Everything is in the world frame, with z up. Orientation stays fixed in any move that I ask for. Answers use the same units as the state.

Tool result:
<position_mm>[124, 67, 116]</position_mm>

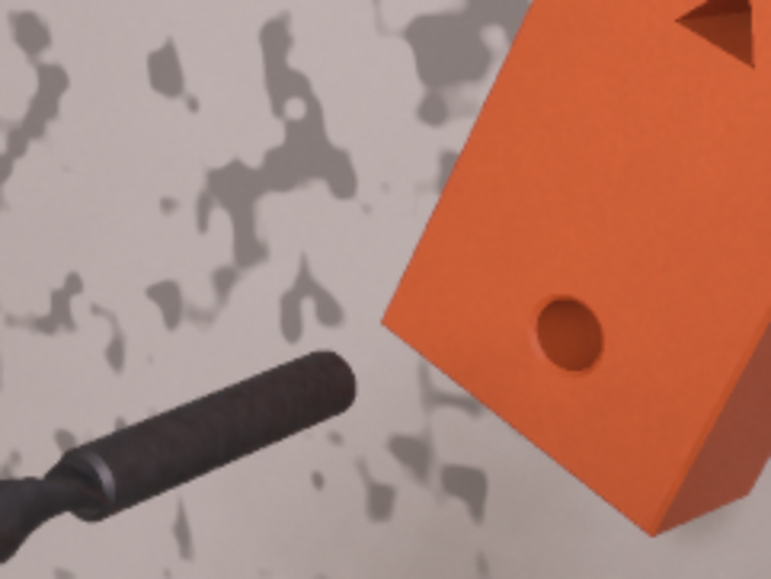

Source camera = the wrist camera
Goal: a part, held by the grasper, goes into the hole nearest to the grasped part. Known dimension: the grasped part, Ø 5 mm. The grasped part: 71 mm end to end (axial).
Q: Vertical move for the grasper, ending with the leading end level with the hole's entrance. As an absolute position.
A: [124, 67, 76]
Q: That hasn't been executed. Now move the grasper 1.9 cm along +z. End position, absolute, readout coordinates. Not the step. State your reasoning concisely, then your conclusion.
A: Now at [124, 67, 116]
Move by [0, 0, 19]
x: 124 + 0 = 124
y: 67 + 0 = 67
z: 116 + 19 = 135
Answer: [124, 67, 135]
